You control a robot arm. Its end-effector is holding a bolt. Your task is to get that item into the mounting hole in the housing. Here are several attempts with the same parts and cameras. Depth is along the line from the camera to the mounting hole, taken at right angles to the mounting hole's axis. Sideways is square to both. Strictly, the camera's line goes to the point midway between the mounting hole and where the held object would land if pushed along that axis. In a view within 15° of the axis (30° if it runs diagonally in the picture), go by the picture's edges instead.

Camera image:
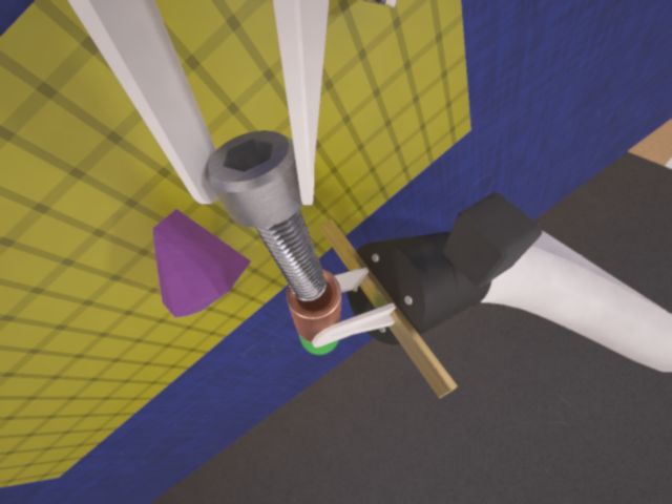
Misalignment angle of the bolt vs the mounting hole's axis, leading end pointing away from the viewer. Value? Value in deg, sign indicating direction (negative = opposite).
-5

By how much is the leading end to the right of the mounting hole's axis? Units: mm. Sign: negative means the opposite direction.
-1.4

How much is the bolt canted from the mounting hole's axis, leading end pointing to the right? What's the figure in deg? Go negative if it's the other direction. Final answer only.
8

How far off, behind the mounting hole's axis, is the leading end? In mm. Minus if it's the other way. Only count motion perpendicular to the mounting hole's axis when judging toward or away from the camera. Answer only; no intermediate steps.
1.7

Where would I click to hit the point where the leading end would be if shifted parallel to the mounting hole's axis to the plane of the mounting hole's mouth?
[310, 289]

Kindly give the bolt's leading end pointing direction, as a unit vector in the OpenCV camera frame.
[0.15, 0.58, 0.80]

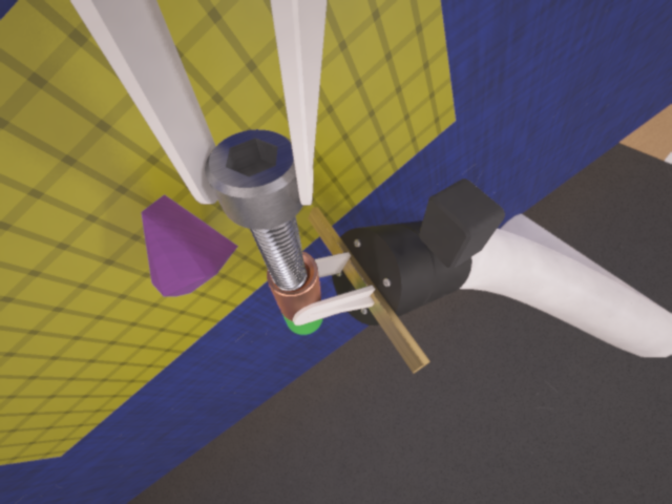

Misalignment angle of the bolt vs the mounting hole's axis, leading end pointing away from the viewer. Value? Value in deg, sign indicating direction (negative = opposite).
1

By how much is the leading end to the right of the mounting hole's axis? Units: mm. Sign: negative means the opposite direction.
-1.7

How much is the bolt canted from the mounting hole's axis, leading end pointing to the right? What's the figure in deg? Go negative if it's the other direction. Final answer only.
0

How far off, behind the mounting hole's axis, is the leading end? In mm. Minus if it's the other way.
-4.6

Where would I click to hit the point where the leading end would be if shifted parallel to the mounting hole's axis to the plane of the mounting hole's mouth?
[291, 280]

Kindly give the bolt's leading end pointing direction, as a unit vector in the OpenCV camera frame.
[0.00, 0.51, 0.86]

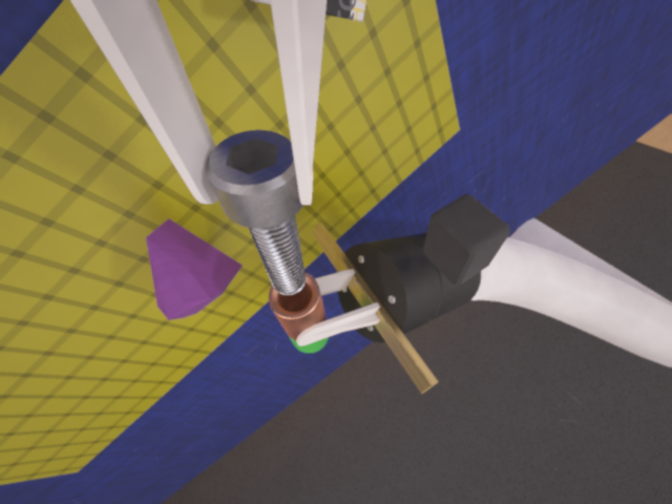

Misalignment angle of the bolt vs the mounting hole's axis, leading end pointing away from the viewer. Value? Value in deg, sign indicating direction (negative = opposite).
1

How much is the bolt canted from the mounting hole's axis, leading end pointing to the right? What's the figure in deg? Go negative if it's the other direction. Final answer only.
-2

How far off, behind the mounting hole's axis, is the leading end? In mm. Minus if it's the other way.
2.0

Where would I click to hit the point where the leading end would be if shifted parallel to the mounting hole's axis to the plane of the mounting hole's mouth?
[293, 290]

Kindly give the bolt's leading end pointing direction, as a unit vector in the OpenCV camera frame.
[0.00, 0.54, 0.84]

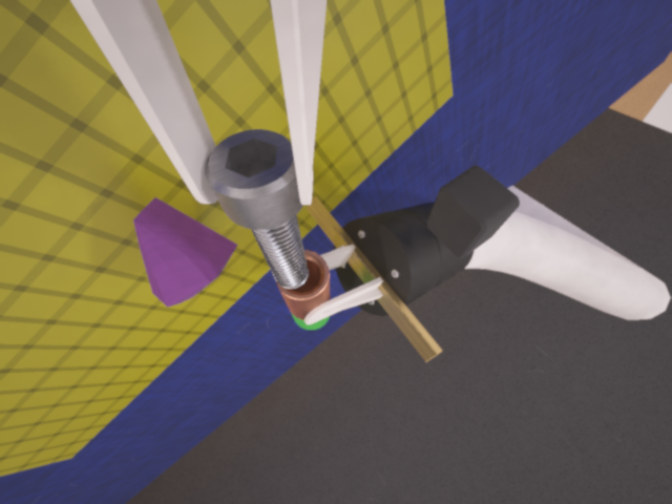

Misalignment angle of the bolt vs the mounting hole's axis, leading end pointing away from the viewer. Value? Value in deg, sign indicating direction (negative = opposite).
-3

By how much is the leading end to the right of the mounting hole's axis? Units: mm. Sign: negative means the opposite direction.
-4.8

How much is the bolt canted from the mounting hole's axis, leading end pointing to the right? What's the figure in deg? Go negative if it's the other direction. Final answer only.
0

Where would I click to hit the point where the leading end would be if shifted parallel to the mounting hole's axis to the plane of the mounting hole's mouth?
[292, 274]

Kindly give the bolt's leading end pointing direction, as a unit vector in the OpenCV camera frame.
[0.01, 0.49, 0.87]

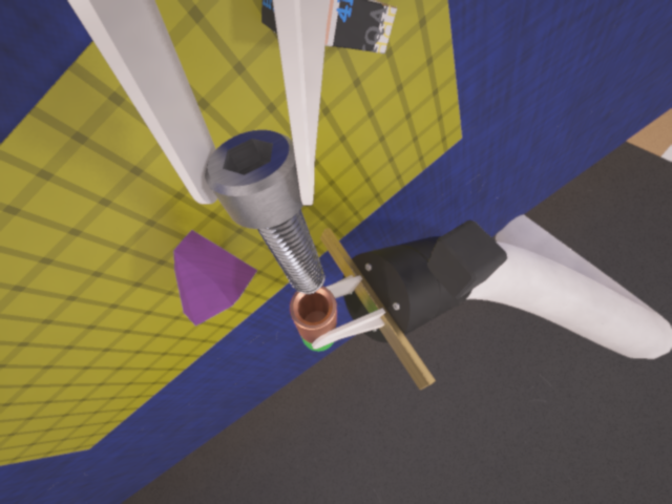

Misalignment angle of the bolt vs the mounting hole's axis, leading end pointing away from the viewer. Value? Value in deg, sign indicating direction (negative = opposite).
-6

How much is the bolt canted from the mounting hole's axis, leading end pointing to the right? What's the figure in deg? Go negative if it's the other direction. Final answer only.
7

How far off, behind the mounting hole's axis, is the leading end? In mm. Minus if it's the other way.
3.5

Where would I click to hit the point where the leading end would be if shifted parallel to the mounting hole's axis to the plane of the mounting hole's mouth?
[312, 299]

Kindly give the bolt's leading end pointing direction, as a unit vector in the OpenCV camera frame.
[0.14, 0.53, 0.83]

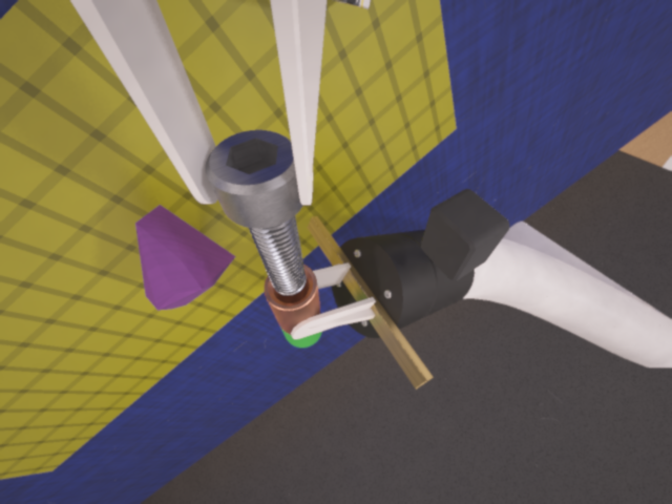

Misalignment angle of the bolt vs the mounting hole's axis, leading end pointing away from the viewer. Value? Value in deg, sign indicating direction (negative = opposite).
0

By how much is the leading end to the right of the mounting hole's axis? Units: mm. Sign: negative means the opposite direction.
0.0

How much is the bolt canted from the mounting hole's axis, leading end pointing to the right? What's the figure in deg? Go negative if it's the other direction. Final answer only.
0

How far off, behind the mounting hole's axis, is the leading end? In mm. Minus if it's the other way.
0.0

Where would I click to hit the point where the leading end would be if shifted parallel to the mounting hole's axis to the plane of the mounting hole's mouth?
[290, 284]

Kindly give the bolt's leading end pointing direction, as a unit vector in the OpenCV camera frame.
[0.00, 0.54, 0.84]

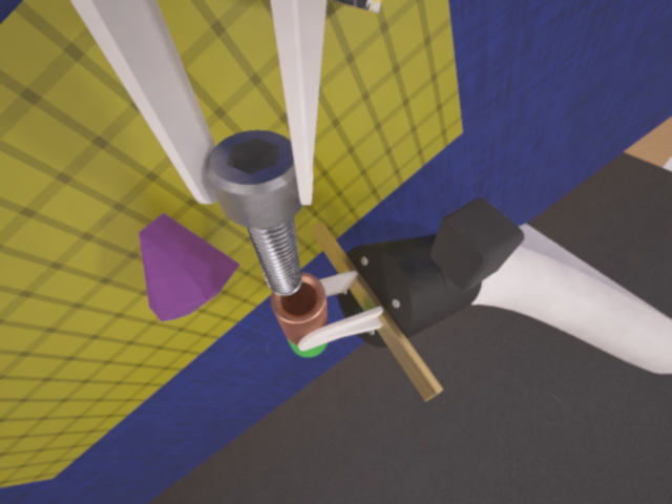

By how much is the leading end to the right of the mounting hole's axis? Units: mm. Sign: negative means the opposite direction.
-3.7

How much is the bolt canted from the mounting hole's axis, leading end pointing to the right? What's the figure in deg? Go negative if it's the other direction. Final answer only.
-2

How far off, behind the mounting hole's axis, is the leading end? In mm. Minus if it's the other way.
7.5

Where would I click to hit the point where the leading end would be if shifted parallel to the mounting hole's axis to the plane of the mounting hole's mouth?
[286, 284]

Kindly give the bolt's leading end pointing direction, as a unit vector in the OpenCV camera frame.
[-0.03, 0.55, 0.84]

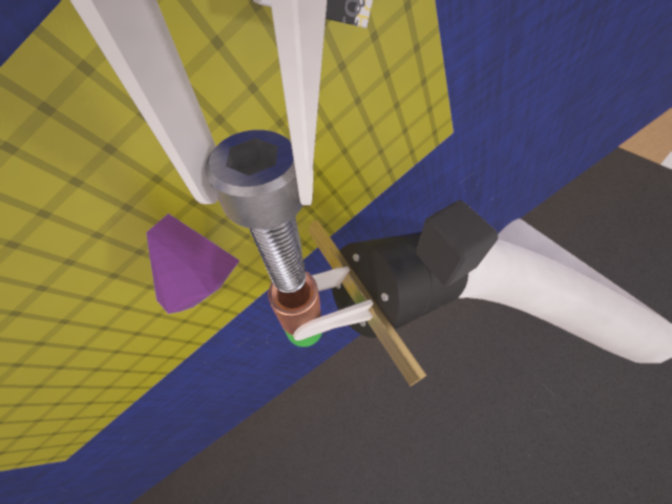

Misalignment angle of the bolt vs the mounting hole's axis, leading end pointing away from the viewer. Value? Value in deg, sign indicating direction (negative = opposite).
0

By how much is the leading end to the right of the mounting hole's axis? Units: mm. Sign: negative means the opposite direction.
0.2

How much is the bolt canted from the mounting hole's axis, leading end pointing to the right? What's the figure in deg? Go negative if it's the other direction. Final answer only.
0

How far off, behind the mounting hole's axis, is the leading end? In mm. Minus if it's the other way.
0.1

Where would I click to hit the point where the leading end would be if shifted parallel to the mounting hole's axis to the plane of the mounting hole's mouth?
[293, 290]

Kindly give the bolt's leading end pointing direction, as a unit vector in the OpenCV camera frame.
[0.00, 0.52, 0.85]
